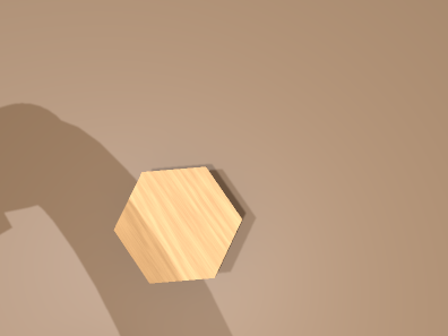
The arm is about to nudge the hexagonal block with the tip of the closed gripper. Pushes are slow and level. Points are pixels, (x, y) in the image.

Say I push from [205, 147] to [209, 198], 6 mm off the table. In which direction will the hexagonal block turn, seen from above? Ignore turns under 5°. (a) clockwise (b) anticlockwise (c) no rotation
a
